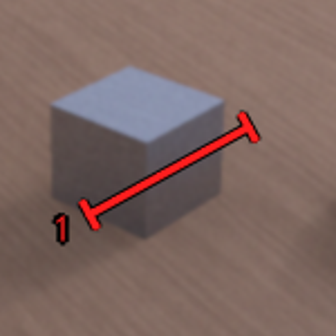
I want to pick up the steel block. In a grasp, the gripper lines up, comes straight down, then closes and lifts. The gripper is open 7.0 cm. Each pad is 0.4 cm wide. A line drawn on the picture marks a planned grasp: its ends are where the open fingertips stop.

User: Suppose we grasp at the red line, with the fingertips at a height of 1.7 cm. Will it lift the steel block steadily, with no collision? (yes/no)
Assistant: yes
